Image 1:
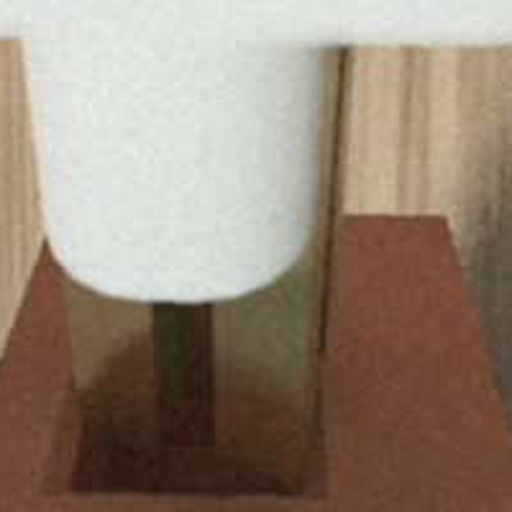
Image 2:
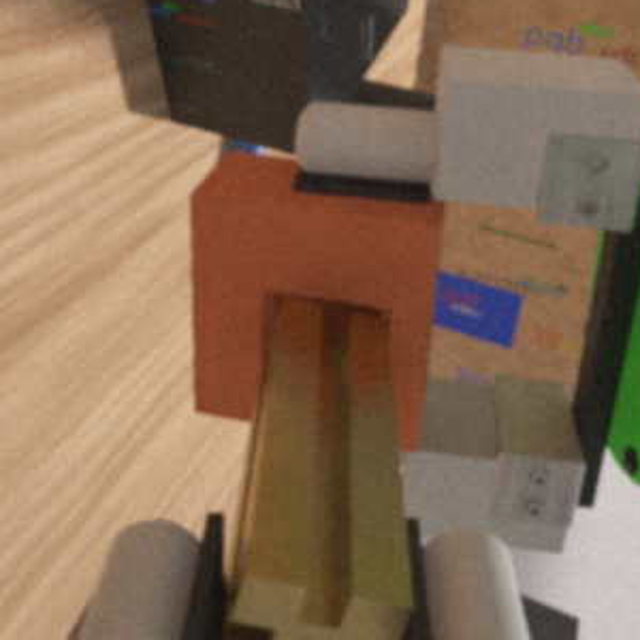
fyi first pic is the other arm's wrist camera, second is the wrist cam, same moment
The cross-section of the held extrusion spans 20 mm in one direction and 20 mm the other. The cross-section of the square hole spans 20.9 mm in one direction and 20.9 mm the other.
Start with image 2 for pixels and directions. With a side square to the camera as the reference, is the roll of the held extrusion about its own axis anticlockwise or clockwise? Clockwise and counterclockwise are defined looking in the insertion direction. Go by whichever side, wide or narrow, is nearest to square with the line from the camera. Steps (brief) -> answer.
Across its tip, its midline runs from (269,339) to (372,363)
Square to the camera, that would run from (268,349) to (374,353)
So it's rolled about 13° clockwise
So: clockwise

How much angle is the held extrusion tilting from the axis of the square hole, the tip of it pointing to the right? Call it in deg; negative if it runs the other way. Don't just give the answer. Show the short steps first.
Tip at (321,351)
50 mm back along its center line: (309,614)
If it were straight, that would be at (231,602)
The difference has a component of 77.7 px to the right
At about 8.09 px/mm, that's 77.7 / 8.09 = 9.6 mm
Its tail end leans asin(9.6 / 50) = 11° that way, so its tip points to the left
So: -11

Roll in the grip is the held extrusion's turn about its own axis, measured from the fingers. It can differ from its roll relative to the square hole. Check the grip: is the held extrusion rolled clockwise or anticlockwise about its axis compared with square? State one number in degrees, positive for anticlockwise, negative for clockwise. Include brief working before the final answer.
Across its tip, its midline runs from (269,339) to (372,363)
Square in the fingers, that would run from (268,349) to (374,353)
So it's rolled about 13° clockwise
So: -13

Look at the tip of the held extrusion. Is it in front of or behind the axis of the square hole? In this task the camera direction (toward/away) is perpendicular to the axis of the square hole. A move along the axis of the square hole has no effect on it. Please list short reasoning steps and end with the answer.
Image 2: tip at (321,351), square hole at (323,353)
Image 1: tip at (218,360), square hole at (195,379)
Let g be the gap along the axis, d the offset away from image 2's camera, and s the offset to the right in image 2
s ≈ -0.5 mm
In image 2 it looks -0.2 mm out along the axis: 0.63 g + 0.77 d = -0.2
In image 1 it looks 2.2 mm across the axis (right is positive): -0.95 d - 0.31 s = 2.2
Solving: g = 2.3 mm, d = -2.2 mm
So: in front

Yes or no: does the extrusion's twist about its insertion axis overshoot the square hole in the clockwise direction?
Yes

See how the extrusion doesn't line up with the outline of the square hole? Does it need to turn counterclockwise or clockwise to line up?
counterclockwise
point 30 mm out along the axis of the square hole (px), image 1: (199,108)
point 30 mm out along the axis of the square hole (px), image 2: (280,475)
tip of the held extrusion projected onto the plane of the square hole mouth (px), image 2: (324,343)
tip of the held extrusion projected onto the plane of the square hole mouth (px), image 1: (218,380)
